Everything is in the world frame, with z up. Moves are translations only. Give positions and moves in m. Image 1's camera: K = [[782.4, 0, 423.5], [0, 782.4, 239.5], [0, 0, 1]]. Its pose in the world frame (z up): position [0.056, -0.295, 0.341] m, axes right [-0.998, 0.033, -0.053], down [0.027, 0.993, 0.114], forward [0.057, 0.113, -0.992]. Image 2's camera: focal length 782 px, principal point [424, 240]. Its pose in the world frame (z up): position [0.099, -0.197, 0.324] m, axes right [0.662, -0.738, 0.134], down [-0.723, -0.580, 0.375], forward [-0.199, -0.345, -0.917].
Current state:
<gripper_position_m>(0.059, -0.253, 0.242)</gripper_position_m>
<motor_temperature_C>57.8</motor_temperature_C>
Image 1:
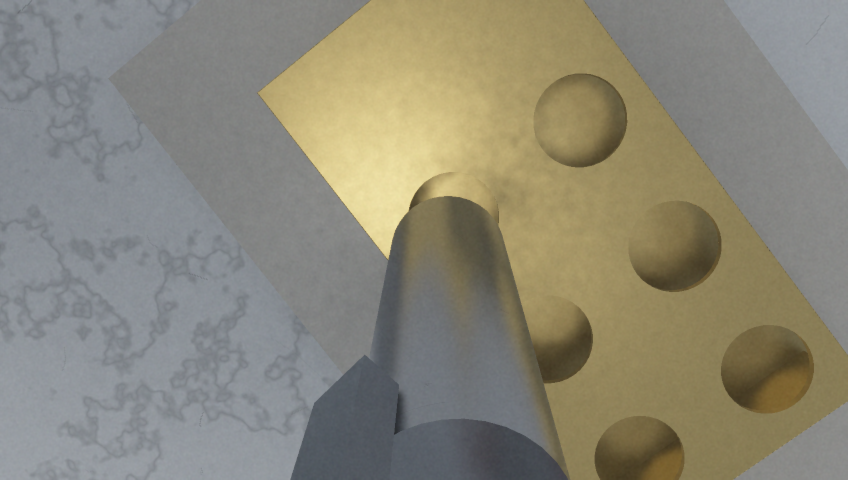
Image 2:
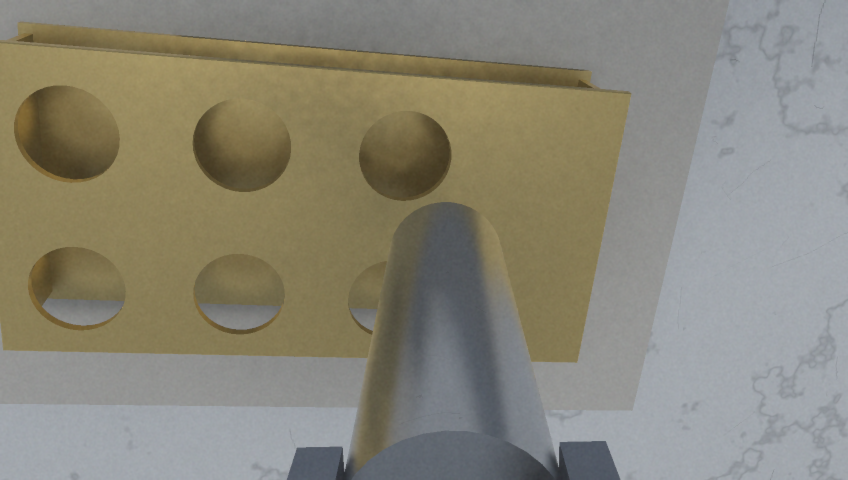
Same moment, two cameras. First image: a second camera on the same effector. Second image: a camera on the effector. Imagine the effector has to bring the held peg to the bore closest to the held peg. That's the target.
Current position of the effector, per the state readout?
(0.059, -0.253, 0.242)
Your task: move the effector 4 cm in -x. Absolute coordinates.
(0.019, -0.253, 0.242)
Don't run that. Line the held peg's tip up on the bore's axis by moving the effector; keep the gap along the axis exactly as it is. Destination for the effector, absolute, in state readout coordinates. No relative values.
(0.059, -0.253, 0.242)
